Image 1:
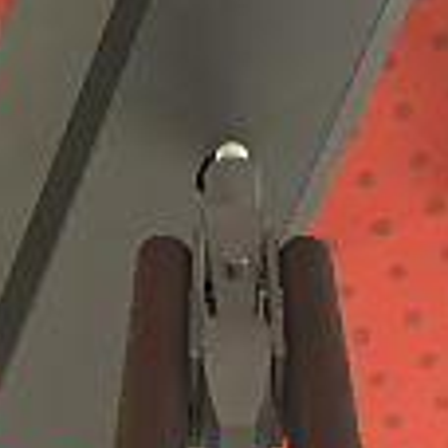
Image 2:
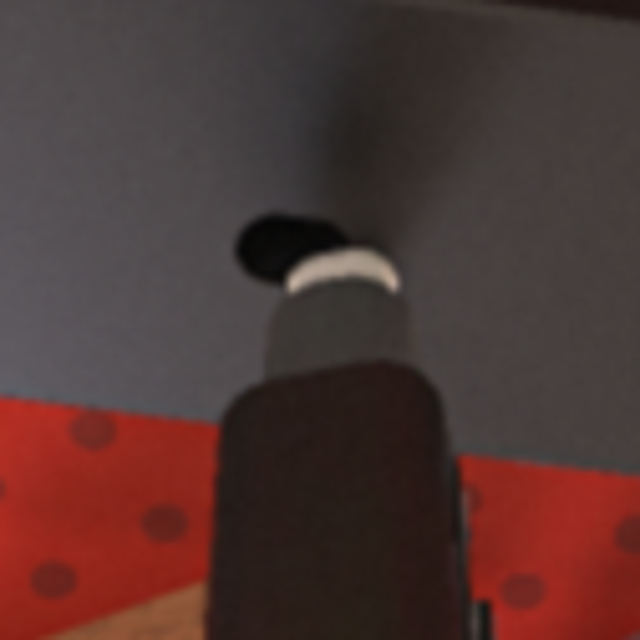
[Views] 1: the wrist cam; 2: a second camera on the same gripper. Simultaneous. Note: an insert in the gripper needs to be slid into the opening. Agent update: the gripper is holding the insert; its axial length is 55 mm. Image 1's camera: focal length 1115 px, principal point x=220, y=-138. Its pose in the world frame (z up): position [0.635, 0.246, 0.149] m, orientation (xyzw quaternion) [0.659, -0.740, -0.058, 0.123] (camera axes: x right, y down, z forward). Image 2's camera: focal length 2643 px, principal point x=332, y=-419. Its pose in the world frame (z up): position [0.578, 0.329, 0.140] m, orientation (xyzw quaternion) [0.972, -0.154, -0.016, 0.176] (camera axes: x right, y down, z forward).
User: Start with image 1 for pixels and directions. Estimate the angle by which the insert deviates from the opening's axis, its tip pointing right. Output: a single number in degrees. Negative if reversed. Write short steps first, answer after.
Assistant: Tip at x=231, y=162
50 mm back along its center line: x=236, y=414
If it were straight, that would be at x=288, y=412
The difference has a component of 51.3 px left
At about 9.91 px/mm, that's 51.3 / 9.91 = 5.2 mm
Its back end leans asin(5.2 / 50) = 6° that way, so its tip points right
Answer: 6

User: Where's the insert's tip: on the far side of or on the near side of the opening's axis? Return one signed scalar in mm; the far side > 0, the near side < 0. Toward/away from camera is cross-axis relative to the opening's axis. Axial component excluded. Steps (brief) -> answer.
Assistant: Image 1: tip at x=231, y=162, opening at x=215, y=175
Image 2: tip at x=342, y=285, opening at x=294, y=252
Let g be the gap along the axis, d the offset away from image 1's camera, and s the offset to the right in image 1
s ≈ 2.7 mm
In image 1 it looks -1.3 mm out along the axis: 0.51 g + 0.86 d - 0.01 s = -1.3
In image 2 it looks 2.9 mm across the axis (right is positive): -0.92 d + 0.38 s = 2.9
Solving: g = 0.9 mm, d = -2.0 mm
Answer: -2.0

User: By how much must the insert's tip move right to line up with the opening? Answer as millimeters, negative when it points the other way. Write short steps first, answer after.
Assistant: Tip at x=231, y=162, opening at x=215, y=175
Gap along the axis ≈ 1.1 mm
Pushed straight in, it lands at x=230, y=158
Its miss has a component of 18.3 px right
Scale that way ≈ 6.88 px/mm
Offset = 18.3 / 6.88 = 2.7 mm
Answer: -2.7

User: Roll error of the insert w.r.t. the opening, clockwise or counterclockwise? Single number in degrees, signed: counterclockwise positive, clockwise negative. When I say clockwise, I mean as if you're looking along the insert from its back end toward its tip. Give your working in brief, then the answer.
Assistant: Across its tip, its midline runs from x=216, y=162 to x=247, y=162
Matched to the opening, that would run from x=217, y=157 to x=245, y=167
So it's rolled about 21° counterclockwise
Answer: 21
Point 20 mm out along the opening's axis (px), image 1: x=231, y=255
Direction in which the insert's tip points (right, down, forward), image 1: [0.00, -0.25, 0.97]
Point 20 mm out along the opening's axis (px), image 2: x=297, y=470
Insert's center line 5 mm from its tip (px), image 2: x=342, y=328
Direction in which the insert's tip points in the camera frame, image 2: [0.00, -0.25, 0.97]
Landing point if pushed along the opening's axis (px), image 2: x=341, y=275

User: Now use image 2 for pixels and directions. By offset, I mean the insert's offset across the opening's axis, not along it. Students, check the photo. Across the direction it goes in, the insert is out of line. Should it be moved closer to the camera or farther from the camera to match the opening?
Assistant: Closer

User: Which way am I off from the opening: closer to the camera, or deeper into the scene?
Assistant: Deeper into the scene.
